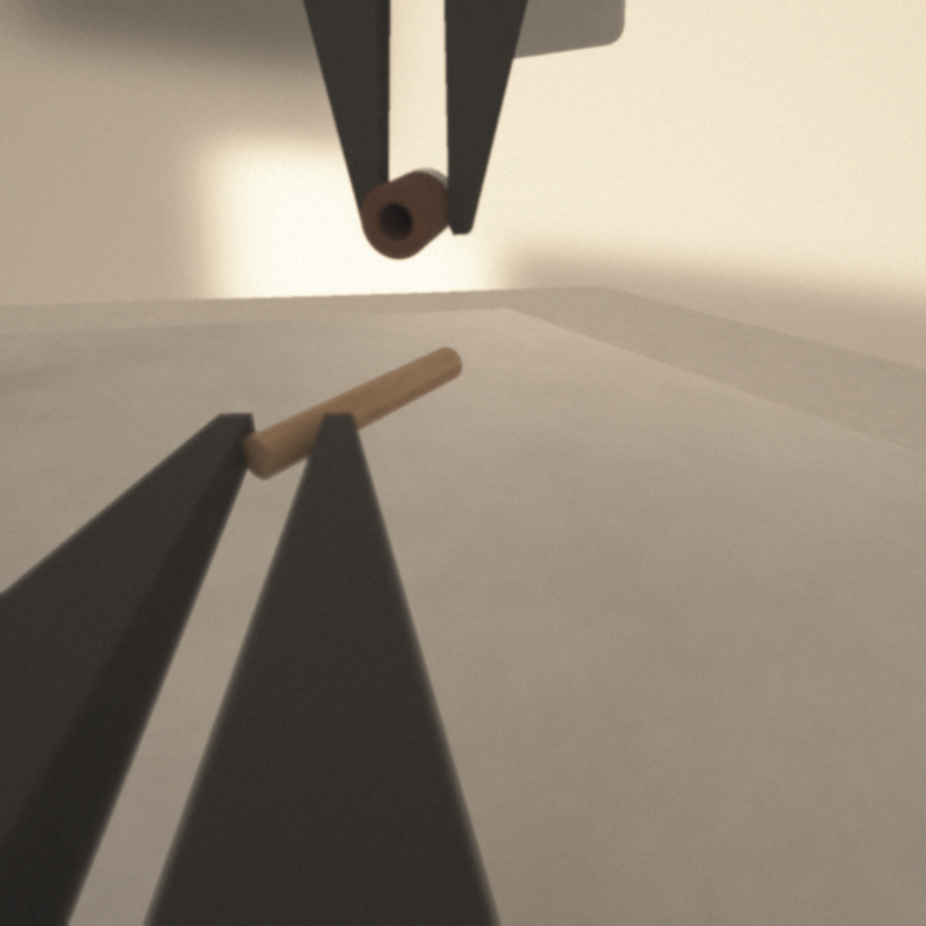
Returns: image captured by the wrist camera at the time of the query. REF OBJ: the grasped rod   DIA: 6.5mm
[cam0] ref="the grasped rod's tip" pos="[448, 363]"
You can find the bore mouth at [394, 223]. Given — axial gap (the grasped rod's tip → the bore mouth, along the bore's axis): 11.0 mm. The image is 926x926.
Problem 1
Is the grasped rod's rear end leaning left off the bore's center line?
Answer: yes
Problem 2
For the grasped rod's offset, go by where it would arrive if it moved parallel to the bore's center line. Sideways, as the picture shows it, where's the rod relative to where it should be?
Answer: Too far right
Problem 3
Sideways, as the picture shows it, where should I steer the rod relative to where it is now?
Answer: Further left
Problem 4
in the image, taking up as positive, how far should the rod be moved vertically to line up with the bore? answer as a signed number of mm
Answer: +23.5 mm
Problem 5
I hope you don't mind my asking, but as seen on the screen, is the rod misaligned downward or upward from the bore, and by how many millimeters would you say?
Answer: Downward, 23.5 mm
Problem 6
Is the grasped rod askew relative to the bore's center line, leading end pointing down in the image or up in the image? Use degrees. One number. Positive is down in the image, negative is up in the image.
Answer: +3
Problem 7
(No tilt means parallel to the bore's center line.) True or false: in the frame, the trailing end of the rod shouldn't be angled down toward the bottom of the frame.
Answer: False
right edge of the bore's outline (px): [411, 223]
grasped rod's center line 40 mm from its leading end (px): [300, 437]
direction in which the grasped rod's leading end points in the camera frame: [0.53, -0.39, 0.75]
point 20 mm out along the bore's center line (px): [358, 246]
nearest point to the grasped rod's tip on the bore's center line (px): [375, 235]
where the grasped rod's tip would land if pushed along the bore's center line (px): [460, 343]
